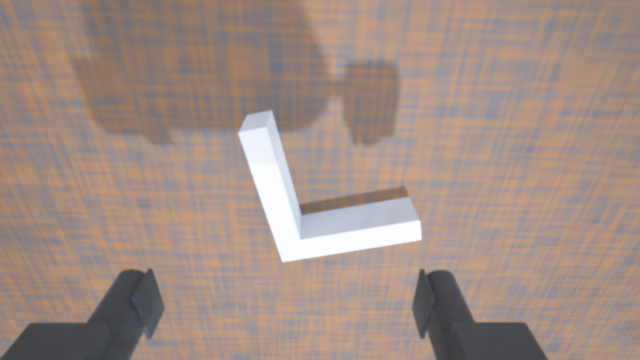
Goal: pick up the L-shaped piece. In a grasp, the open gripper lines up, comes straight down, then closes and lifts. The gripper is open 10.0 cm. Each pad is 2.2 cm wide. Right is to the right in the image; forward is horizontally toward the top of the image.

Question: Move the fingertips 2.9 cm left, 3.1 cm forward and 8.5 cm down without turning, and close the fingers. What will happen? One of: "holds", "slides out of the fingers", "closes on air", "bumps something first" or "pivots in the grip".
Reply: holds
